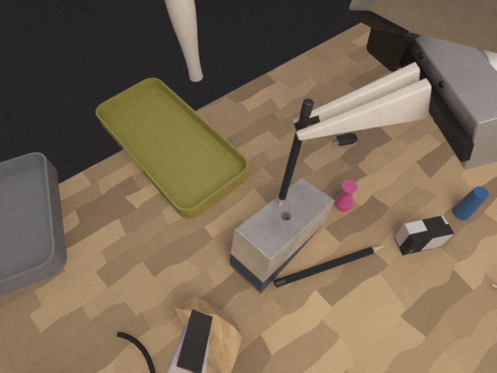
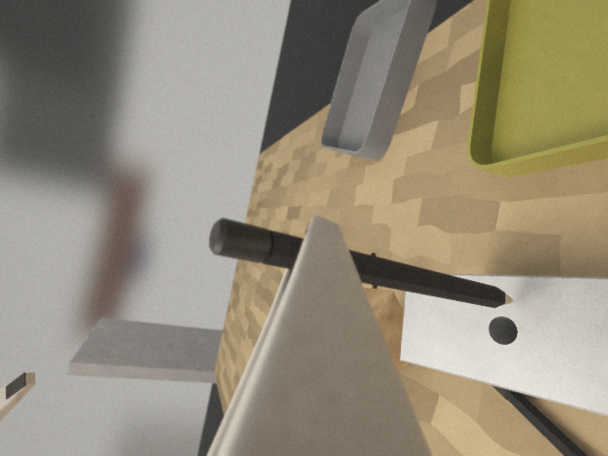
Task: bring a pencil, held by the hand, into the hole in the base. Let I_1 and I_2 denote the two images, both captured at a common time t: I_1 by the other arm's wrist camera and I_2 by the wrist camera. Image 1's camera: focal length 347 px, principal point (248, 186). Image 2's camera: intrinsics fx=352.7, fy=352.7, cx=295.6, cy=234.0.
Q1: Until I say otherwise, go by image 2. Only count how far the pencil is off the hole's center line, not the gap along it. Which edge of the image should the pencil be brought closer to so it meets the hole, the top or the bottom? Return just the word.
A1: bottom
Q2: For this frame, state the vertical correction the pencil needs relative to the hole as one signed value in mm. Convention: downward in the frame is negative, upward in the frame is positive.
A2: -12.2 mm
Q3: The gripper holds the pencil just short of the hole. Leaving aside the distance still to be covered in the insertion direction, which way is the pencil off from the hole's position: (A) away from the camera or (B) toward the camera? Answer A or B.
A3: B
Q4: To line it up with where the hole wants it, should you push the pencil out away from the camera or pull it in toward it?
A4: Push out
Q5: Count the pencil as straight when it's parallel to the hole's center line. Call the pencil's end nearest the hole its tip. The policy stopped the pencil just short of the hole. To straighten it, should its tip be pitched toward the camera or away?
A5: Its tip should be pitched away from the camera.
